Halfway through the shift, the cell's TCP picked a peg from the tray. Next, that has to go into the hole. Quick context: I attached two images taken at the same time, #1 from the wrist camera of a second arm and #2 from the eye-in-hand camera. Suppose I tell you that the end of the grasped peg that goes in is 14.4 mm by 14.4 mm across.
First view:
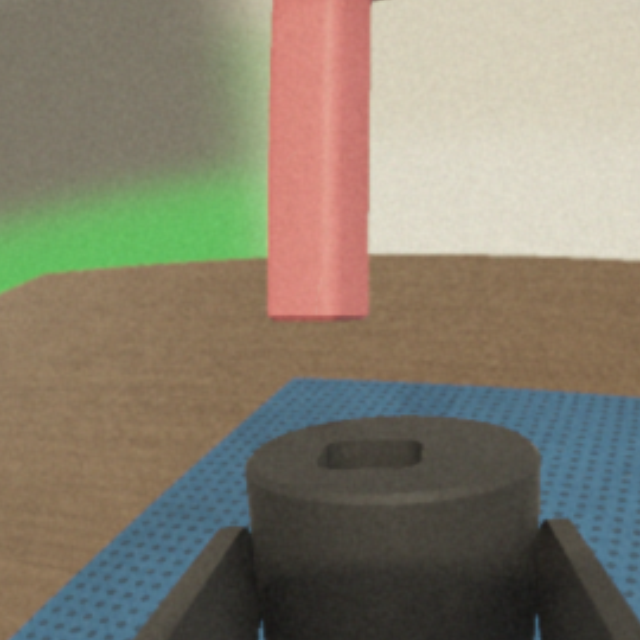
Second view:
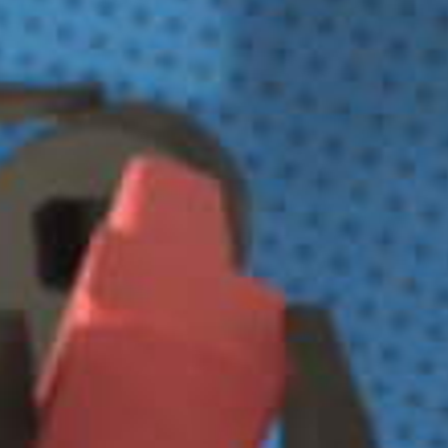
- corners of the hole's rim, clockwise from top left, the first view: (327, 441), (423, 439), (420, 467), (312, 469)
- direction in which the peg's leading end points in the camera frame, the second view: [0.04, -0.25, 0.97]
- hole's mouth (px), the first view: (370, 453)
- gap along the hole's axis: 19.8 mm
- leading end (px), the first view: (318, 320)
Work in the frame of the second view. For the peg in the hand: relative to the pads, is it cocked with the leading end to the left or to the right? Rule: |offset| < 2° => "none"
none
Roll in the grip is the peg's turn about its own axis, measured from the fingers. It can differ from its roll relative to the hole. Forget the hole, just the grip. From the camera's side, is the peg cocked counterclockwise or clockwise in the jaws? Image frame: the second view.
clockwise
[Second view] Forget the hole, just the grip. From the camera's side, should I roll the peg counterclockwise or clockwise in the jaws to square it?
counterclockwise
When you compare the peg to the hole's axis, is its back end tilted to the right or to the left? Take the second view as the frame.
right
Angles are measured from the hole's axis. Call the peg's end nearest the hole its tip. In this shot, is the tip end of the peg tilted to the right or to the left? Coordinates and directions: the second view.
It's tilted to the left.
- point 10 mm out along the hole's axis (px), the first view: (368, 392)
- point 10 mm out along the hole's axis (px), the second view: (70, 258)
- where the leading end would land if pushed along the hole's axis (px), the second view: (178, 185)
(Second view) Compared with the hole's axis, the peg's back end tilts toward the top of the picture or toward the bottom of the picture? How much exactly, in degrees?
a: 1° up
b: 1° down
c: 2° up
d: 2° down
d
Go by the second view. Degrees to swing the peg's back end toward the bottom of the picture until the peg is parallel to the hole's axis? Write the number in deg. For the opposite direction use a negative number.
-2
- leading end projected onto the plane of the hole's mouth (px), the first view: (325, 428)
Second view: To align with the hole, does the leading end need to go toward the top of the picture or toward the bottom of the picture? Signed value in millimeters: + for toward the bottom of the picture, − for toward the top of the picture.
10.7
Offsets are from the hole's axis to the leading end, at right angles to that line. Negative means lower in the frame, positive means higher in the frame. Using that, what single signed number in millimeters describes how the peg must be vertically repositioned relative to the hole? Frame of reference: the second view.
-10.7 mm
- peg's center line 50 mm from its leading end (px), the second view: (159, 304)
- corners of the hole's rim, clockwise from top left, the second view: (31, 198), (127, 196), (131, 292), (36, 292)
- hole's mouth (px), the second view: (81, 245)
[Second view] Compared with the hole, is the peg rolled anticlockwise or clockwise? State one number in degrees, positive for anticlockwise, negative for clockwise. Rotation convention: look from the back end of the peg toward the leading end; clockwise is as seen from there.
-23
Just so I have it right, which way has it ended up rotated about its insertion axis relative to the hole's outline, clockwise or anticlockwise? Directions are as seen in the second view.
Clockwise
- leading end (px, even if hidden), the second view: (164, 208)
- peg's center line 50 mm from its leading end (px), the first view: (321, 48)
